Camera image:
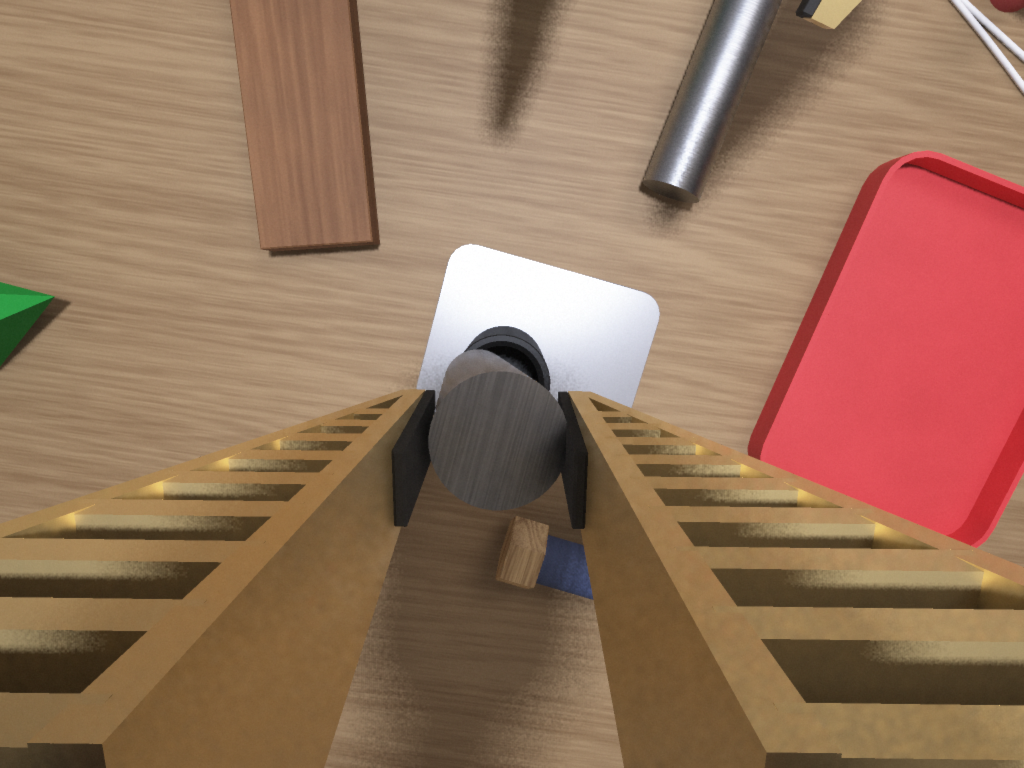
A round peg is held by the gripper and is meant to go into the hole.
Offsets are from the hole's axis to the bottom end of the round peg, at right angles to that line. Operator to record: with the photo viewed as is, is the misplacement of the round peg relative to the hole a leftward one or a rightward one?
Leftward
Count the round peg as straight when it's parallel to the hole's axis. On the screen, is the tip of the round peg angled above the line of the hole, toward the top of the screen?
No
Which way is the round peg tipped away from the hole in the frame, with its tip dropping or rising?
dropping
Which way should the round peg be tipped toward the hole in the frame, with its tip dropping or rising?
rising
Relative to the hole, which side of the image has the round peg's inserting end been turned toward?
Left
